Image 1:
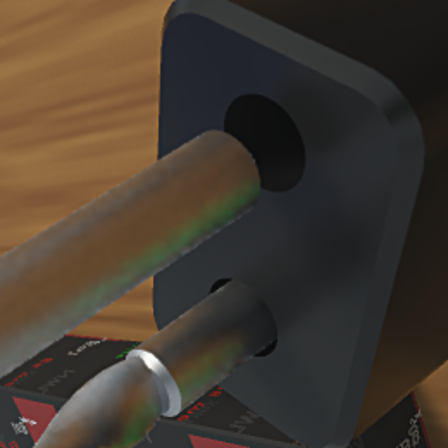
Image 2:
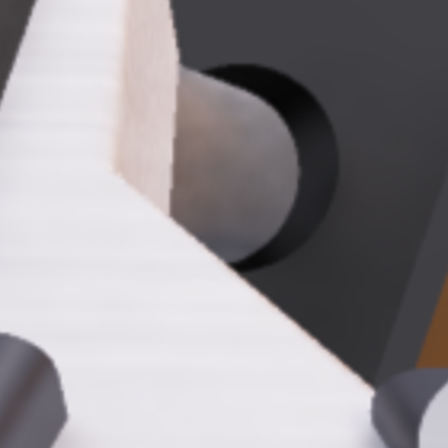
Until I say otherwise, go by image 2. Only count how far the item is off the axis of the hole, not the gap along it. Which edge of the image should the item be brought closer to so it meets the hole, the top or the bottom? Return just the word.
top
